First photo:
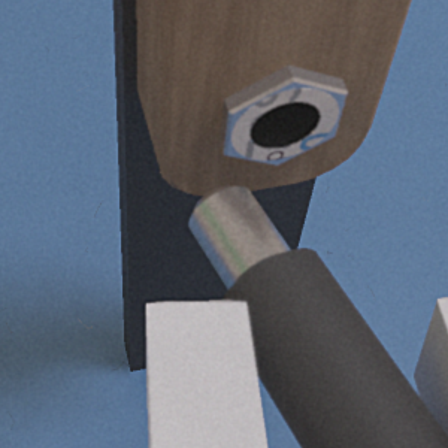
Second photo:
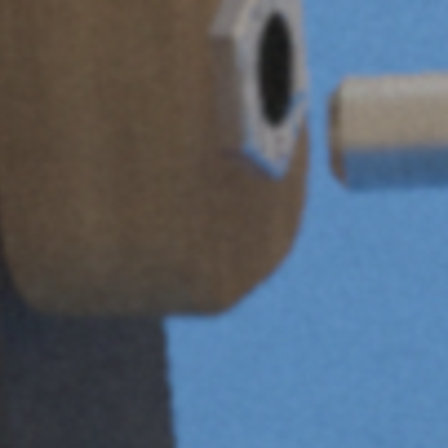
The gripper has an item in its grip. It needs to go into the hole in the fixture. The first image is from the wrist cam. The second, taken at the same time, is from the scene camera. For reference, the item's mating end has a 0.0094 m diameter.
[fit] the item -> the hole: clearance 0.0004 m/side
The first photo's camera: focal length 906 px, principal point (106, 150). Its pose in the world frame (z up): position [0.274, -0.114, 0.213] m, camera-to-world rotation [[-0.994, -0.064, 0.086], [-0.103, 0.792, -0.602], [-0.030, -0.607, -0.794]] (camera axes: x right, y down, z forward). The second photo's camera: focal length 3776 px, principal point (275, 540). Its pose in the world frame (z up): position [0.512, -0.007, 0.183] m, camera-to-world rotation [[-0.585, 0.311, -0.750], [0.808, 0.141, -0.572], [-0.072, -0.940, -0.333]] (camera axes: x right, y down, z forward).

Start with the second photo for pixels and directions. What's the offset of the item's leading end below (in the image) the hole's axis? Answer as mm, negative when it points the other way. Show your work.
Leading end at (329, 136), hole at (275, 69)
Gap along the axis ≈ 8.7 mm
Pushed straight in, it lands at (229, 135)
Its miss has a component of 66.2 px down in the image
Scale that way ≈ 11.98 px/mm
Offset = 66.2 / 11.98 = 5.5 mm
So: 5.5

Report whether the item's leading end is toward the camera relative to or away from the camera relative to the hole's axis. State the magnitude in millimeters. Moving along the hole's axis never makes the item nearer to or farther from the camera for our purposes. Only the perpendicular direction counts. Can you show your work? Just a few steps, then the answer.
The second photo: leading end at (329, 136), hole at (275, 69)
The first photo: leading end at (215, 202), hole at (285, 125)
Let g be the gap along the axis, d the offset away from the second photo's camera, and s the offset downward in the second photo
s ≈ 5.5 mm
In the second photo it looks 4.4 mm out along the axis: 0.94 g + 0.33 d = 4.4
In the first photo it looks -12.4 mm across the axis (right is positive): 0.83 d - 0.56 s = -12.4
Solving: g = 8.6 mm, d = -11.2 mm
So: Toward, 11.2 mm

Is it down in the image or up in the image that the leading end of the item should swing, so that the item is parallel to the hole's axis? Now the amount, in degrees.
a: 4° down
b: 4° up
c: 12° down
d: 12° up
b

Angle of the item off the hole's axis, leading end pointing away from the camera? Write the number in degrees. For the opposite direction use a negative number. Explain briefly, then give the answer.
If it were straight, the item would be seen about 71° from end-on
It's seen about 85° from end-on
Its rear end leans 85 - 71 = 14° away from the camera, so its leading end points toward the camera
So: -14
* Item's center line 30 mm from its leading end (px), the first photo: (341, 394)
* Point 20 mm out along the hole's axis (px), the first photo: (333, 246)
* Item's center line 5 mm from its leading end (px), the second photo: (391, 133)
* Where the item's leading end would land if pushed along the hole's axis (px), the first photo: (198, 152)
